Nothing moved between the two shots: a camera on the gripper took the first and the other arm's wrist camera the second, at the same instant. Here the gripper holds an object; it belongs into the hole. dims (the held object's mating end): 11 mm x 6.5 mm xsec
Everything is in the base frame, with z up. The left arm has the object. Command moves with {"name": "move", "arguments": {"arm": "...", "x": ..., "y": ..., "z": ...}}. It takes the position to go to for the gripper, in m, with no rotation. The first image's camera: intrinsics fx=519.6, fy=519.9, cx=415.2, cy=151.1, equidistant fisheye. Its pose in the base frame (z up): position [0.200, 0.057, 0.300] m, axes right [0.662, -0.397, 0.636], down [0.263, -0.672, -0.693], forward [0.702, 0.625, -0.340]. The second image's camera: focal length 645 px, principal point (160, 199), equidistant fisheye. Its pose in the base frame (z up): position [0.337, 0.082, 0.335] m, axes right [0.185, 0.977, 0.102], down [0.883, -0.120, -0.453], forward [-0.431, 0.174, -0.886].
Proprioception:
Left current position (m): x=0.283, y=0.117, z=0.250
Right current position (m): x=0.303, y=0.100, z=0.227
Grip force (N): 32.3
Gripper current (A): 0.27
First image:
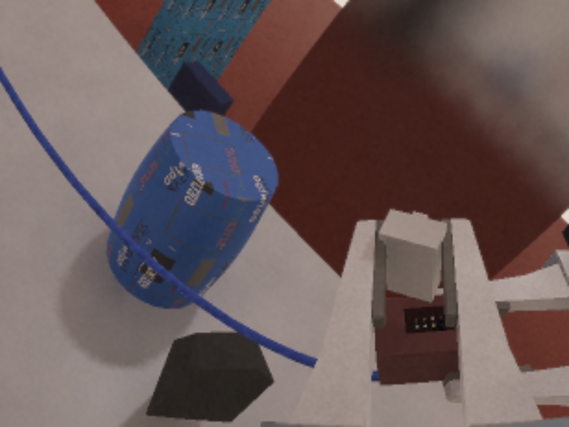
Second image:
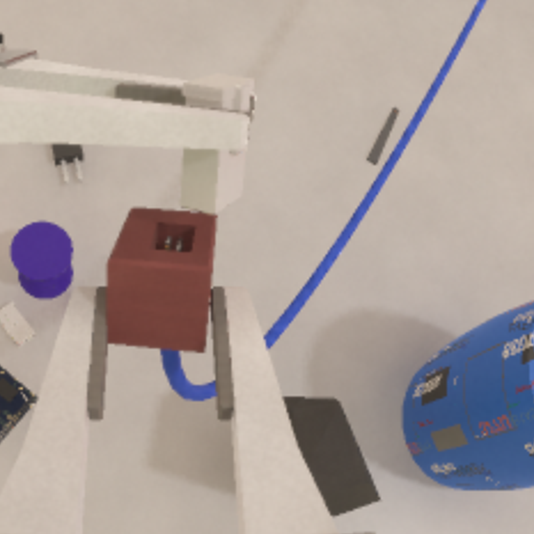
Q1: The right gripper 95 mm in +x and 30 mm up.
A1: {"name": "move", "arguments": {"arm": "right", "x": 0.398, "y": 0.100, "z": 0.257}}
